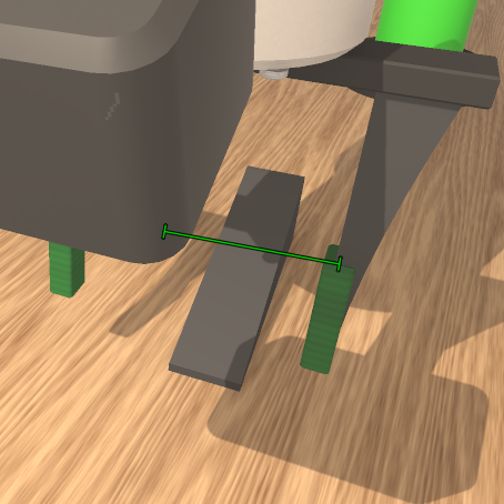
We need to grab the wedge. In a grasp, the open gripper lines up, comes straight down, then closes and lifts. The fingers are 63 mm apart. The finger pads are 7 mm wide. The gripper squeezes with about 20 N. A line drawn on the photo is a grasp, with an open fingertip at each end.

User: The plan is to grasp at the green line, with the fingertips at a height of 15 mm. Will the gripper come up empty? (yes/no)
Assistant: no
